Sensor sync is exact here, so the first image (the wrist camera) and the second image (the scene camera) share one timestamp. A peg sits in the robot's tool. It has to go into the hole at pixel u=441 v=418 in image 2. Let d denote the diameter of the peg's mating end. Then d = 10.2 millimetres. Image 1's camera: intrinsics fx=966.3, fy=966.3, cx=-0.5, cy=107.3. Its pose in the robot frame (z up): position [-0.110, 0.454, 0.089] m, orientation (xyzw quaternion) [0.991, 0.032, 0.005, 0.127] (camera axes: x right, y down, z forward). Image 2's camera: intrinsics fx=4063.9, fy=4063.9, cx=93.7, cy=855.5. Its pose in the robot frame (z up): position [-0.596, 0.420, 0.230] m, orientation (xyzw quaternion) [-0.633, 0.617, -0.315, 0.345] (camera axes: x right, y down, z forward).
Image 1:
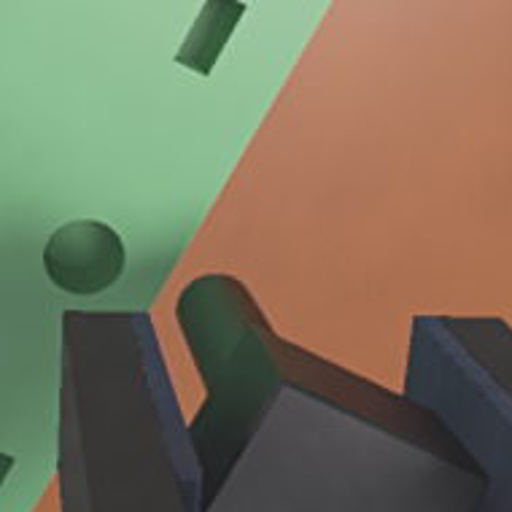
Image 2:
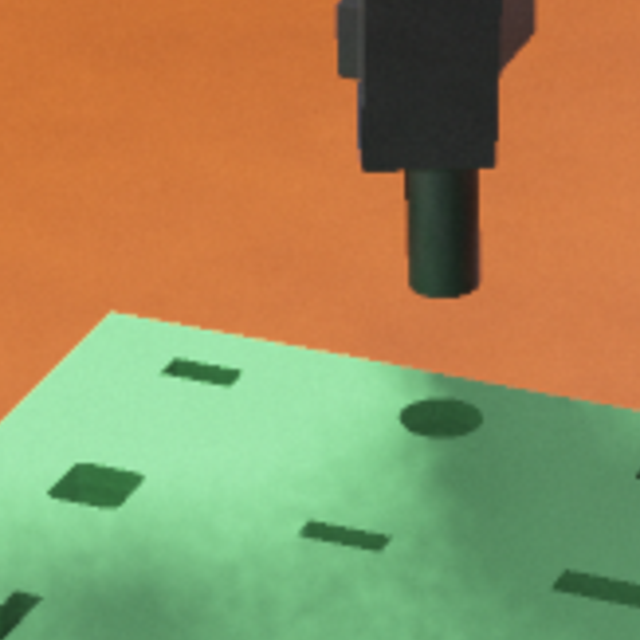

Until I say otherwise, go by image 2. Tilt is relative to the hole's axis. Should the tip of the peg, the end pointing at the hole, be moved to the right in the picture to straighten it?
No

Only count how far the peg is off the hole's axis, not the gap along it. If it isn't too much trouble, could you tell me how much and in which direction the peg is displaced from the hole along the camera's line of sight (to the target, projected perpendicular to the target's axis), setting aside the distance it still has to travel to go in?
16.0 mm away from the camera
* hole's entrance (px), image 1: (84, 257)
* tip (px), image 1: (214, 309)
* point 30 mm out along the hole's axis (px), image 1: (107, 364)
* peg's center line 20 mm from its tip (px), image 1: (253, 384)
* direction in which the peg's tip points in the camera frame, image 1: [0.01, -0.21, 0.98]
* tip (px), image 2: (444, 282)
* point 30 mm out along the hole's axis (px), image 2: (445, 220)
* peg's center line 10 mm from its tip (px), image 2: (442, 217)
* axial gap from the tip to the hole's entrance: 12.9 mm
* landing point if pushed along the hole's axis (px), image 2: (442, 364)
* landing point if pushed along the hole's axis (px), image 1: (195, 268)
